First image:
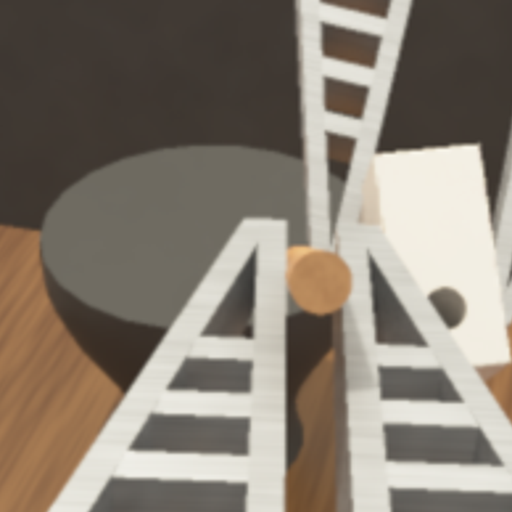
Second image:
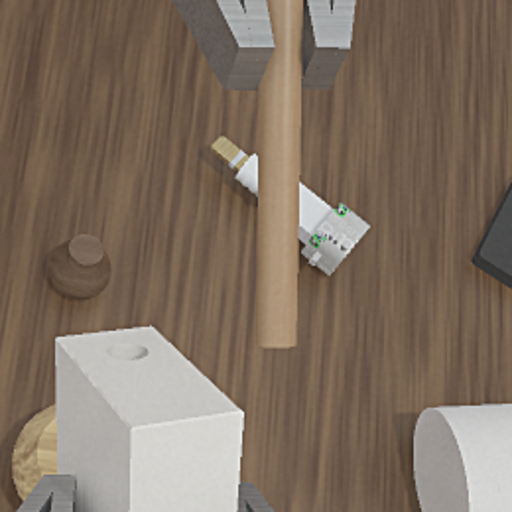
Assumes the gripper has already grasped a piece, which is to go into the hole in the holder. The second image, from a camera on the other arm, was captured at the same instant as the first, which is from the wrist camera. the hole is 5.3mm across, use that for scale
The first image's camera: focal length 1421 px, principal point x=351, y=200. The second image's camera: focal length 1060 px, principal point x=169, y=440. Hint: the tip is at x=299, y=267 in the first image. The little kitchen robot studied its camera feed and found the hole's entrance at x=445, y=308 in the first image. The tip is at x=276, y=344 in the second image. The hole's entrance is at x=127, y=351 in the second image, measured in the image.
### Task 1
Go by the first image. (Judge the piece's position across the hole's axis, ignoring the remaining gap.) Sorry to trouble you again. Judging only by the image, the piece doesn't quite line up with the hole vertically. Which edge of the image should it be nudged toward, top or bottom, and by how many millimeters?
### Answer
Bottom, 4.5 mm
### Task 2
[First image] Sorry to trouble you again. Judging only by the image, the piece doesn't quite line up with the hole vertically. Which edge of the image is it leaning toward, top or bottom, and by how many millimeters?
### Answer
Top, 4.5 mm
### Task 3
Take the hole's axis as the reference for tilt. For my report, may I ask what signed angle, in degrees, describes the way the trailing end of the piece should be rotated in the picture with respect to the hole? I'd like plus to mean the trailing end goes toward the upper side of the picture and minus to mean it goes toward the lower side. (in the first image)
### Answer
+12°
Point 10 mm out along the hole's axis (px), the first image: x=458, y=293
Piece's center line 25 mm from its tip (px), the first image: x=306, y=271
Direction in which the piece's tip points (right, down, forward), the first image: [-0.07, 0.03, 1.00]
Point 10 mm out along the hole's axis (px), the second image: x=128, y=274
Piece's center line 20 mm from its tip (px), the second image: x=278, y=178
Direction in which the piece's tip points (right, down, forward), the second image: [0.01, 0.96, 0.27]
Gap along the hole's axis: 1.4 mm
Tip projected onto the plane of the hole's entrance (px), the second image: x=275, y=355
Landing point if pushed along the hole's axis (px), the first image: x=298, y=269
